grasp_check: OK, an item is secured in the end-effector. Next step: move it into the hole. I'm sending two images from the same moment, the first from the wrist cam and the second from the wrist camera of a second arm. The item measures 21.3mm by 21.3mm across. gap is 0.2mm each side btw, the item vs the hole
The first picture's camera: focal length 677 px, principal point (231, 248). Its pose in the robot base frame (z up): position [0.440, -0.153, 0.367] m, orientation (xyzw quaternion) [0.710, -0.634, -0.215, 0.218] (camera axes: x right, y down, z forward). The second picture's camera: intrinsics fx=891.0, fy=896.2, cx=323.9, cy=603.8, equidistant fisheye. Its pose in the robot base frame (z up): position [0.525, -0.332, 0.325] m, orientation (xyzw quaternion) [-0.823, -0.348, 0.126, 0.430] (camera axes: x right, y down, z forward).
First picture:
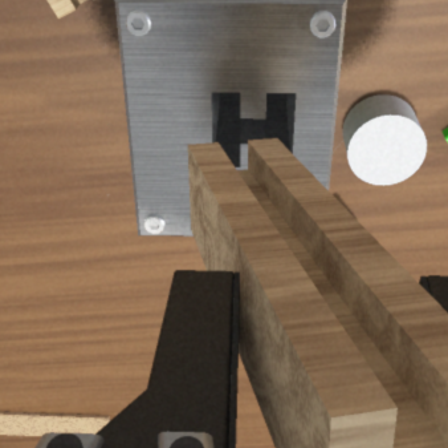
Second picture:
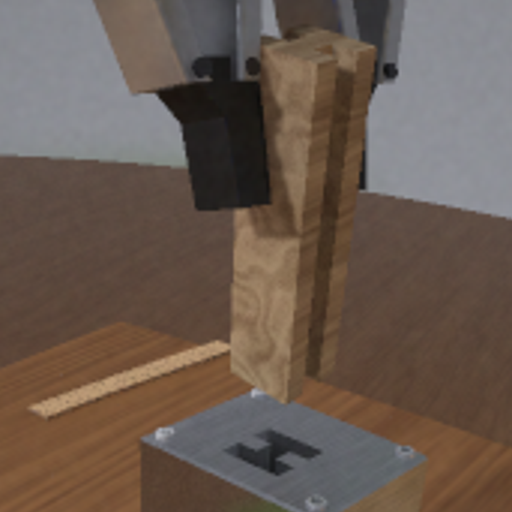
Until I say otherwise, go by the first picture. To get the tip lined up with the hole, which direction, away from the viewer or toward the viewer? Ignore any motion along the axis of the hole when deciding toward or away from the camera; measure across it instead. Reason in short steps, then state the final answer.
The first picture: tip at (233, 184), hole at (253, 131)
The second picture: tip at (282, 371), hole at (273, 451)
Let g be the gap along the axis, d the offset away from the first picture's camera, and s the offset to the right in the first picture
s ≈ -4.5 mm
In the first picture it looks 12.5 mm out along the axis: 0.44 g + 0.9 d + 0.03 s = 12.5
In the second picture it looks 23.4 mm out along the axis: 0.89 g + 0.29 d - 0.36 s = 23.4
Solving: g = 23.7 mm, d = 2.5 mm
=> Toward
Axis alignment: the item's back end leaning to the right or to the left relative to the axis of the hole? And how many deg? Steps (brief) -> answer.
Tip at (233, 184)
50 mm back along its center line: (292, 279)
If it were straight, that would be at (225, 326)
The difference has a component of 64.7 px to the right
At about 5.67 px/mm, that's 64.7 / 5.67 = 11.4 mm
Its back end leans asin(11.4 / 50) = 13° that way, so its tip points to the left
=> Right, 13 degrees
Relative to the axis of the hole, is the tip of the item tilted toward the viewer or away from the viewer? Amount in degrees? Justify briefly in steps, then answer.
Tip at (233, 184)
50 mm back along its center line: (292, 279)
If it were straight, that would be at (225, 326)
The difference has a component of 40.2 px toward the viewer
At about 4.35 px/mm, that's 40.2 / 4.35 = 9.2 mm
Its back end leans asin(9.2 / 50) = 11° that way, so its tip points away from the viewer
=> Away, 11 degrees
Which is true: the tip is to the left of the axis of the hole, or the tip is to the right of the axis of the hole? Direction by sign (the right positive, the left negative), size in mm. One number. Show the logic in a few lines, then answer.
Tip at (233, 184), hole at (253, 131)
Gap along the axis ≈ 23.7 mm
Pushed straight in, it lands at (235, 139)
Its miss has a component of 17.0 px to the left
Scale that way ≈ 3.75 px/mm
Offset = 17.0 / 3.75 = 4.5 mm
=> -4.5
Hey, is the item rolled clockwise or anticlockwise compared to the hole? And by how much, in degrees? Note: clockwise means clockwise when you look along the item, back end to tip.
0 degrees
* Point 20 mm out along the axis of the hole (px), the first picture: (252, 168)
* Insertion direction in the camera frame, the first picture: [0.03, -0.58, 0.81]
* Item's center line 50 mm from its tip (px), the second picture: (294, 221)
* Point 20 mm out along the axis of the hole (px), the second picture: (277, 389)
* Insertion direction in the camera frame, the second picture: [-0.09, 0.80, 0.60]
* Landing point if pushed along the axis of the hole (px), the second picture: (276, 443)
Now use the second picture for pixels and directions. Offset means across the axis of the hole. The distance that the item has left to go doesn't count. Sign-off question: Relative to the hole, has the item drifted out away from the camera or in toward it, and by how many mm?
Out away from the camera, 5.1 mm
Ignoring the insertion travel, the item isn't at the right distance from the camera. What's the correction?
Bring it closer to the camera.
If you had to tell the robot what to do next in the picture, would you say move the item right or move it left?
I'd say move it left.
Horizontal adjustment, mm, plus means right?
-0.9 mm
